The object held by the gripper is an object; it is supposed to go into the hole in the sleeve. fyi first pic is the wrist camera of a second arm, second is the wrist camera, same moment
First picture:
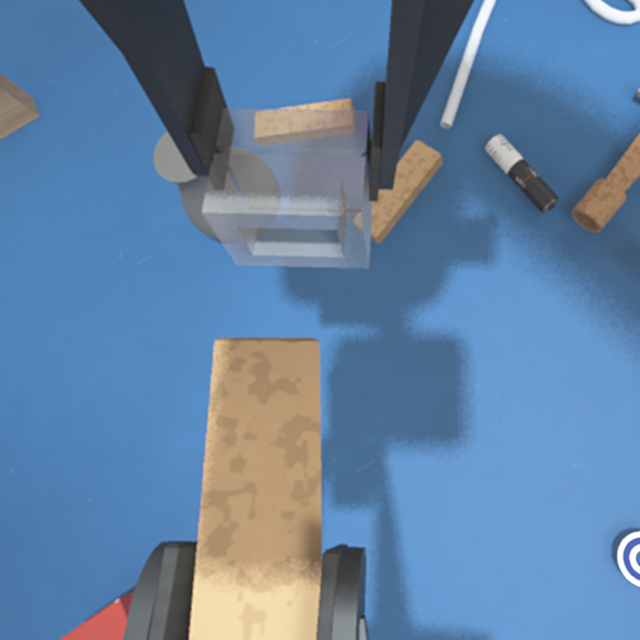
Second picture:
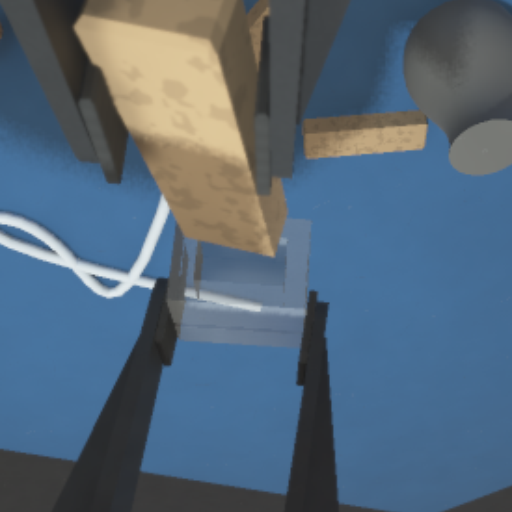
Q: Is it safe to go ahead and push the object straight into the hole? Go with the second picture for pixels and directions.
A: No. Tilt the object's rear end 6.9° to the right and 3.1° away from the viewer, pivoting on its leading end. Turn it 11.9° anticlockwise, as seen from its rear end. Shift the object 4.7 mm away from the viewer. Then guide it straight in.
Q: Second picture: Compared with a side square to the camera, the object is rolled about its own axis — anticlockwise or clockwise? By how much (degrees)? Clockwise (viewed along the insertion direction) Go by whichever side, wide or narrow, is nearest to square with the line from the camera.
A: clockwise, 34.5°
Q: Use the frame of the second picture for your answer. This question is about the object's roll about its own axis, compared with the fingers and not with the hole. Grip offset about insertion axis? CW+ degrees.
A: +11.7°
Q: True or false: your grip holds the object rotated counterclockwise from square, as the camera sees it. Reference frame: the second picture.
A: False
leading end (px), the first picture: [268, 345]
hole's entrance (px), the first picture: [292, 243]
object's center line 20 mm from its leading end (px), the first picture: [264, 474]
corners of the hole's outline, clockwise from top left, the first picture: [237, 227], [337, 229], [343, 257], [253, 255]
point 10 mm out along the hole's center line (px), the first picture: [286, 292]
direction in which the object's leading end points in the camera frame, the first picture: [-0.08, -0.89, 0.44]
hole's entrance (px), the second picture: [241, 258]
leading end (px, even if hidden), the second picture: [237, 227]
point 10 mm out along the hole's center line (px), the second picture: [239, 234]
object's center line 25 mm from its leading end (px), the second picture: [209, 149]
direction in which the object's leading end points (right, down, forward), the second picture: [0.03, 0.27, 0.96]
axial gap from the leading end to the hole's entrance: 21.4 mm
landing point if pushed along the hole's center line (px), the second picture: [242, 280]
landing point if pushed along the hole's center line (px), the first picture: [284, 230]
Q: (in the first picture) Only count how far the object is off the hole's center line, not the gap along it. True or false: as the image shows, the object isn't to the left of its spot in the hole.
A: False
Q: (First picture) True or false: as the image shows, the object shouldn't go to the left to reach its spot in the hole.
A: True
